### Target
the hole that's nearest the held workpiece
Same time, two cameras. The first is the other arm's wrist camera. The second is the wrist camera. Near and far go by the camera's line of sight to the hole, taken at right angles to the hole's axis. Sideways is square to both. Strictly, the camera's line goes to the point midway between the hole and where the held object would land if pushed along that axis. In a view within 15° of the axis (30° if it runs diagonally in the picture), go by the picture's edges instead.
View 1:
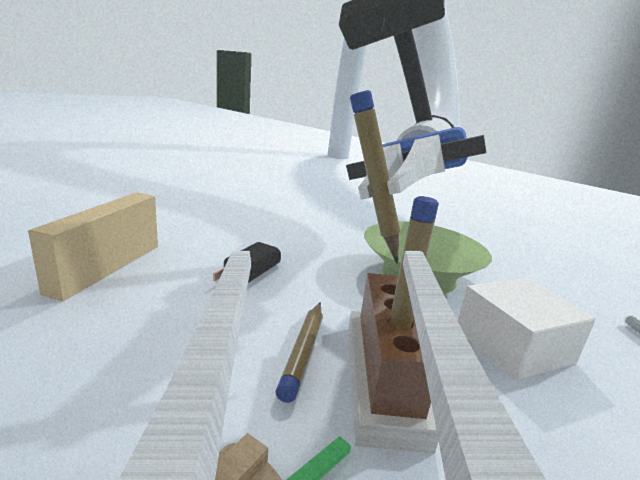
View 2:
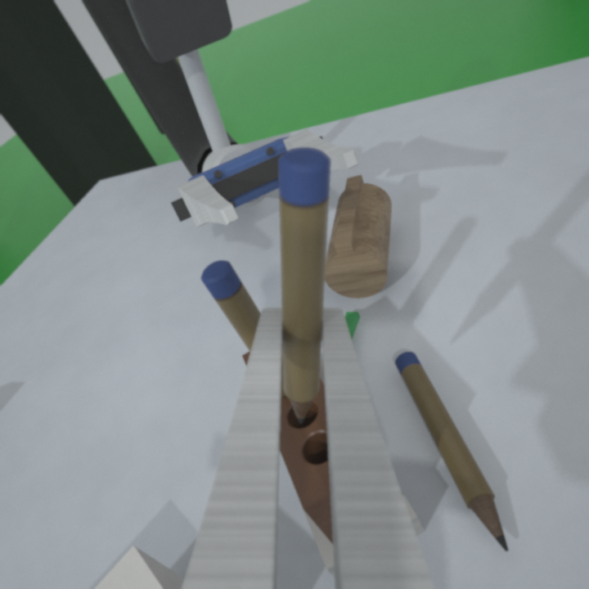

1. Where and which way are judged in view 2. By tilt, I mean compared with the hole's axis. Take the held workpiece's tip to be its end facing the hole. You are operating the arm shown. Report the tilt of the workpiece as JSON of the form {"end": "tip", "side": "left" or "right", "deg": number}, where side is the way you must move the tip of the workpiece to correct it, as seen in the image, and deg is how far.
{"end": "tip", "side": "right", "deg": 20}
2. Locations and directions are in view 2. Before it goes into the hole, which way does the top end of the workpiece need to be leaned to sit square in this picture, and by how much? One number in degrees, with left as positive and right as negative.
20°
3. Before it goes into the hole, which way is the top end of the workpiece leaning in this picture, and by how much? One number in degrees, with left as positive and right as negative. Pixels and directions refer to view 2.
-20°
